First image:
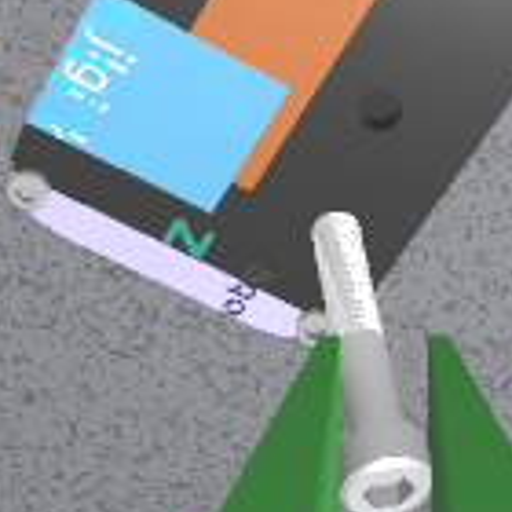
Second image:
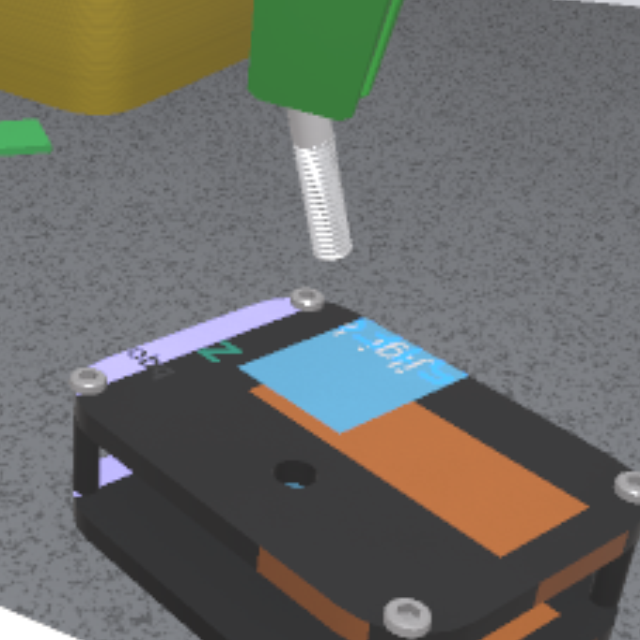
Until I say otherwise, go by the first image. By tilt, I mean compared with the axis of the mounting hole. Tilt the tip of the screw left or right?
Right

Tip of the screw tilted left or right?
Left

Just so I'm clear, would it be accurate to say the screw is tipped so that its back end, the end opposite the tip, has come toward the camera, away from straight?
No

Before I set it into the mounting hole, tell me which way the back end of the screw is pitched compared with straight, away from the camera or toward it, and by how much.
Away from the camera by 14°

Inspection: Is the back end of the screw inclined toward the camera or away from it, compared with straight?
The back end is inclined 14° away from the camera.

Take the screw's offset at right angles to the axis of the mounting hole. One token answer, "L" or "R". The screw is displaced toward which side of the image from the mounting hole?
L

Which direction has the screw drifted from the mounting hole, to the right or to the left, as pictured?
It has drifted to the left.

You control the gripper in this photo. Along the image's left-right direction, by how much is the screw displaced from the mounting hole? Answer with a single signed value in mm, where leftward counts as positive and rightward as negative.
+7 mm
